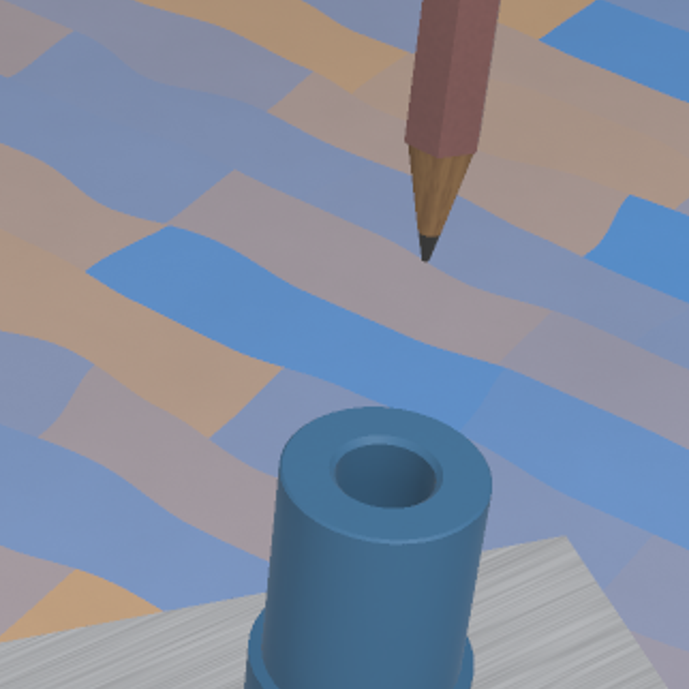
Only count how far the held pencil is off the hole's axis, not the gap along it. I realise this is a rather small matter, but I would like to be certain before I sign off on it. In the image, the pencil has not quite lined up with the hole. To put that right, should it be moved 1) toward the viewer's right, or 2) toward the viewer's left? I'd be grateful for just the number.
2
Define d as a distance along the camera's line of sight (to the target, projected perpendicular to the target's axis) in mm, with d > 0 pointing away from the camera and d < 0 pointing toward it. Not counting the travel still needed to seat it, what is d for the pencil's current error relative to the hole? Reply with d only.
-1
